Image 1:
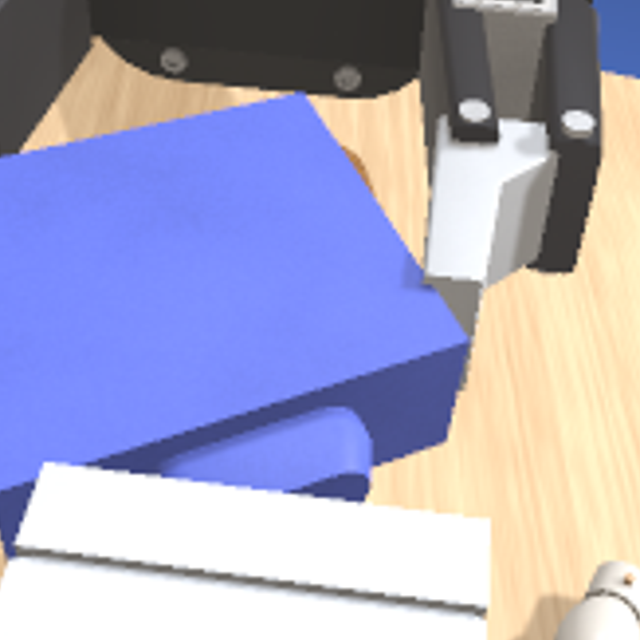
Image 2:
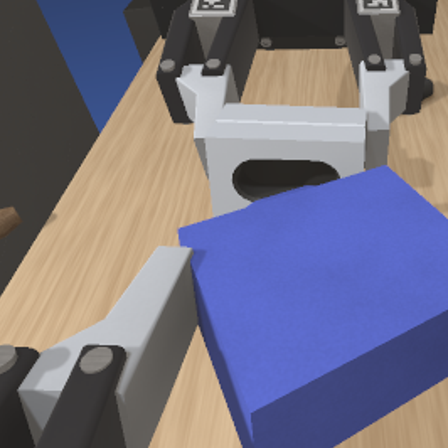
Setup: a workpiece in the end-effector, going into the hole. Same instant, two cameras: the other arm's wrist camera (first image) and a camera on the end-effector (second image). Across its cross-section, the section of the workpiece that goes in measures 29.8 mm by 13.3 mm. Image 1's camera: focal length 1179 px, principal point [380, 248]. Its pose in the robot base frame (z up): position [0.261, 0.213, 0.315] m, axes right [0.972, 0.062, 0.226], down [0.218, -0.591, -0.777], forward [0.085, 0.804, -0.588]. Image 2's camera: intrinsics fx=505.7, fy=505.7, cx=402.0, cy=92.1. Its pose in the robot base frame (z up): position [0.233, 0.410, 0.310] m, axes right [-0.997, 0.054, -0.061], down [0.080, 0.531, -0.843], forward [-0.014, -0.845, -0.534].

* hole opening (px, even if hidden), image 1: [264, 565]
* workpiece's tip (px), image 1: [275, 522]
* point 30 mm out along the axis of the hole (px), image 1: [303, 356]
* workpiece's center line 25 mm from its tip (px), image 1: [201, 365]
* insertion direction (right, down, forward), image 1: [-0.09, 0.69, -0.71]
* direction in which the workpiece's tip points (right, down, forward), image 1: [0.43, 0.67, -0.61]
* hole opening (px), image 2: [287, 182]
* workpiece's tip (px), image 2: [282, 208]
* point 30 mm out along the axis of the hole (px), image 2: [266, 252]
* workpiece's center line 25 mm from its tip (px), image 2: [320, 261]
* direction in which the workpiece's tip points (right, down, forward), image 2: [-0.56, -0.36, 0.75]
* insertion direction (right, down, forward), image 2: [-0.05, -0.41, 0.91]
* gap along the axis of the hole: 7.9 mm
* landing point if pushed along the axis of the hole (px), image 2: [287, 192]
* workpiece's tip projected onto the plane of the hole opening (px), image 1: [263, 583]
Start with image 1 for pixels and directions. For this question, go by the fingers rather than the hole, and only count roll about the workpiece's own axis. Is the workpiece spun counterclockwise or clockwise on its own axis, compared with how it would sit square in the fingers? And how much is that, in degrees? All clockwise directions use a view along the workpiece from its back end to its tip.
2.8 deg counterclockwise
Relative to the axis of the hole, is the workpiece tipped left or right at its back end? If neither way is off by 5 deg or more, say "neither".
left
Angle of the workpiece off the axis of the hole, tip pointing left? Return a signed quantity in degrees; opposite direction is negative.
-31.2
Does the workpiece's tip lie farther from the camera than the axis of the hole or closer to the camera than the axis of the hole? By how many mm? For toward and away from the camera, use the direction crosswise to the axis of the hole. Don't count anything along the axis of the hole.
3.7 mm farther
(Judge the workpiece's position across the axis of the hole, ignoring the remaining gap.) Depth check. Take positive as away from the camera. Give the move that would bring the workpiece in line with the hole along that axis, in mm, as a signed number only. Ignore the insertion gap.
-3.7
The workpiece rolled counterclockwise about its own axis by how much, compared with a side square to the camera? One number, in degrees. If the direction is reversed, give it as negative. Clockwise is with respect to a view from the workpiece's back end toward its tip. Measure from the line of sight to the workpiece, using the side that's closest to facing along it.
+14.9
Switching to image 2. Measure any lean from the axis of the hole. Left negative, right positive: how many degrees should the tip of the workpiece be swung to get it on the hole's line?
29.9°
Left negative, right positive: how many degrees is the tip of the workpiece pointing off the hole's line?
-29.9°
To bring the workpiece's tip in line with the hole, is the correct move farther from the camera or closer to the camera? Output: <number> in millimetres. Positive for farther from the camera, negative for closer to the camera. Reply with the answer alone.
-3.6
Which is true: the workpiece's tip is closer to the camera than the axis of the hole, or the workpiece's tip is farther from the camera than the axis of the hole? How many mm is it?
3.6 mm farther
